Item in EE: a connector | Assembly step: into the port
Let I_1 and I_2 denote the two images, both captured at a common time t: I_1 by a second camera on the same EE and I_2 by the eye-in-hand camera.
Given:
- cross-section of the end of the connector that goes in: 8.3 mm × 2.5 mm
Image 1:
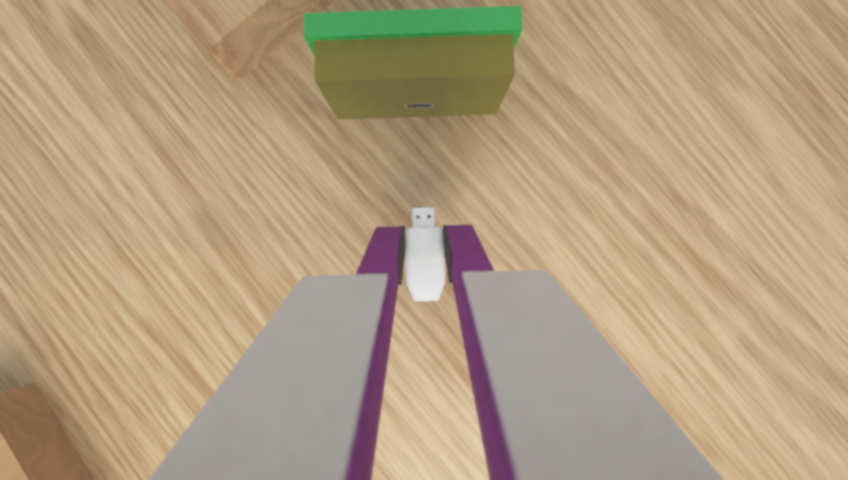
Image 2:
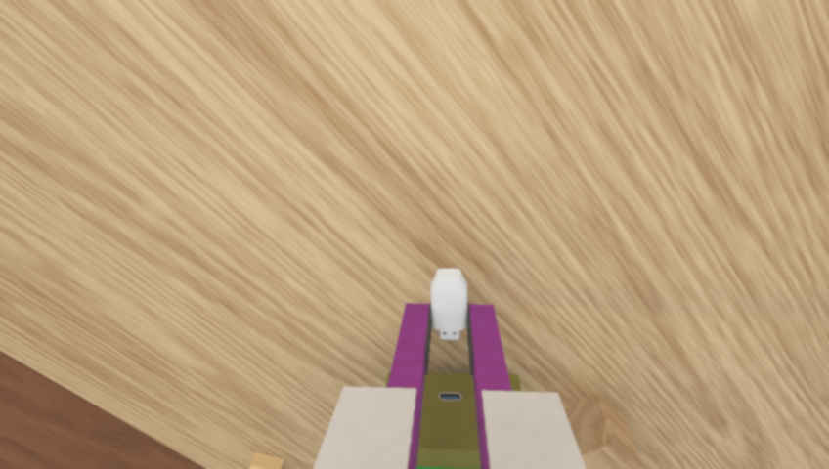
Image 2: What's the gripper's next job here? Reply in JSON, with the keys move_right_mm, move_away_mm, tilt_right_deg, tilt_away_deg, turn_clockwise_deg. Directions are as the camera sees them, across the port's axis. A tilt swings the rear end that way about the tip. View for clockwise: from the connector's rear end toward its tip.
{"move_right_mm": 0.1, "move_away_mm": 0.1, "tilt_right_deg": 0, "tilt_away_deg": 0, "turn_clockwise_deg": 0}
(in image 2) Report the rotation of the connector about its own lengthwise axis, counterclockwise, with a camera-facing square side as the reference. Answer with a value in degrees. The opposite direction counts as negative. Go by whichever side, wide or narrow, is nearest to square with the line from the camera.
-1
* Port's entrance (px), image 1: (419, 105)
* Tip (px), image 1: (423, 207)
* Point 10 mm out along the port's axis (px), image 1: (420, 134)
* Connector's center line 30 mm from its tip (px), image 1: (426, 296)
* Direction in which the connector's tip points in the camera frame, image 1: [-0.03, -1.00, 0.05]
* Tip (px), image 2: (449, 337)
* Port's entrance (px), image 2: (450, 396)
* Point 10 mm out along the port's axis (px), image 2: (450, 380)
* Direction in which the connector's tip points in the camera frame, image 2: [0.05, 0.84, 0.54]
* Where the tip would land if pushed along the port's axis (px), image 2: (449, 396)
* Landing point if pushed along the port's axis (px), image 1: (419, 105)
